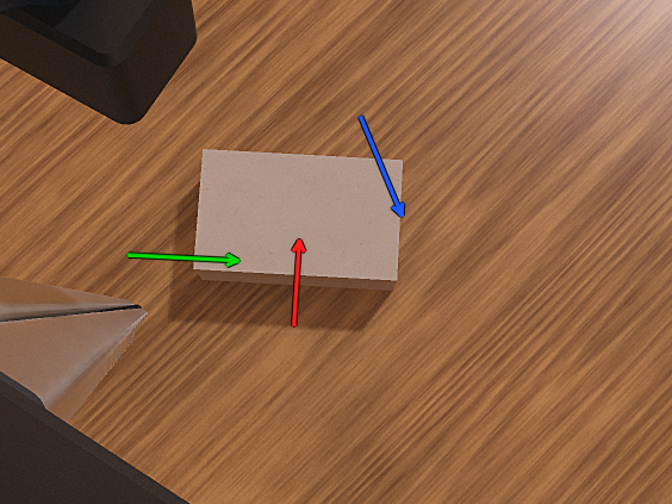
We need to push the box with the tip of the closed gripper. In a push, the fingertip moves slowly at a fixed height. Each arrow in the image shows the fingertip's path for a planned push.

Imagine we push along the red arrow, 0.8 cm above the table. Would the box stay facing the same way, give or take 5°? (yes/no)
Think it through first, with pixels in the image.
The push goes from (294, 324) to (299, 241).
In the image, it goes mostly up.
The center of mass is at (300, 221).
The push's line passes through the center of mass.
Pushing up, through the center of mass, slides it with almost no turn.
Answer: yes
